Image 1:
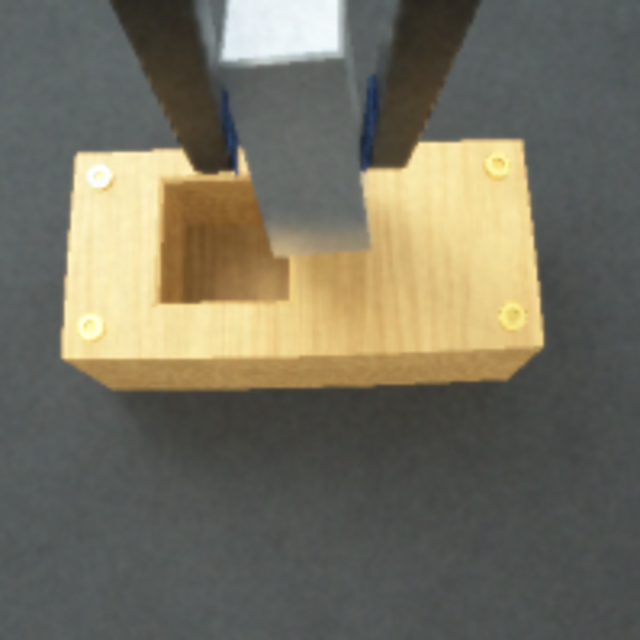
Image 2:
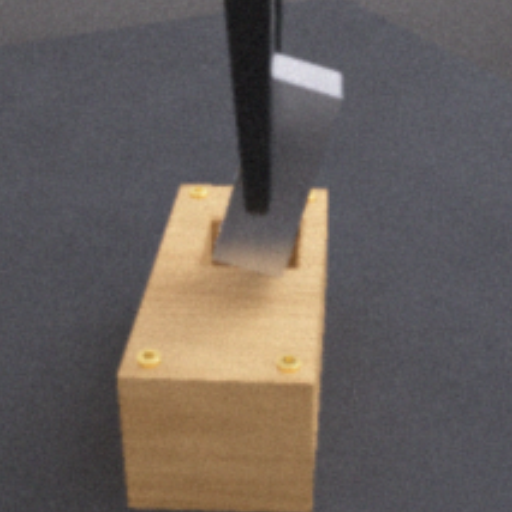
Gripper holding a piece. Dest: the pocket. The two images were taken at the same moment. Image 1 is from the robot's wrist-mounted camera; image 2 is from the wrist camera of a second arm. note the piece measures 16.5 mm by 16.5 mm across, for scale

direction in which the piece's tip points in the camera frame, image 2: [-0.30, 0.88, 0.38]
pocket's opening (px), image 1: [223, 238]
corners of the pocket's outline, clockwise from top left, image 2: [210, 217], [301, 220], [296, 267], [198, 264]
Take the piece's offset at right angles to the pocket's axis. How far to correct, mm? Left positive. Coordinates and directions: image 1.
18 mm
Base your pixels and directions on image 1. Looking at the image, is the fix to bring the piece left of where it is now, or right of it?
The fix is to bring it left.
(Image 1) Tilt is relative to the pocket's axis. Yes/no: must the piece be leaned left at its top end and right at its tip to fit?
no
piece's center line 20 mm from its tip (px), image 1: [307, 141]
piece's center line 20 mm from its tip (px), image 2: [273, 179]
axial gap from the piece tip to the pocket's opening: 7 mm
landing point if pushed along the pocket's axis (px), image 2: [249, 280]
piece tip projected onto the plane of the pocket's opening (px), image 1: [323, 229]
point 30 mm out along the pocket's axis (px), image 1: [198, 174]
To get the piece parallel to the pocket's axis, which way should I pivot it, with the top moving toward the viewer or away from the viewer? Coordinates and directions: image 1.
toward
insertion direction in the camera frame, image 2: [-0.03, 0.88, 0.48]
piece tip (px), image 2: [249, 255]
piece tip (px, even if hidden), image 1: [322, 216]
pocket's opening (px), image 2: [251, 241]
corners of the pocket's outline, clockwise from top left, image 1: [163, 180], [287, 176], [288, 299], [158, 302]
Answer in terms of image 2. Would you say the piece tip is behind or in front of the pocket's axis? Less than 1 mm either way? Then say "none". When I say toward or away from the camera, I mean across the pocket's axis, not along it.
in front
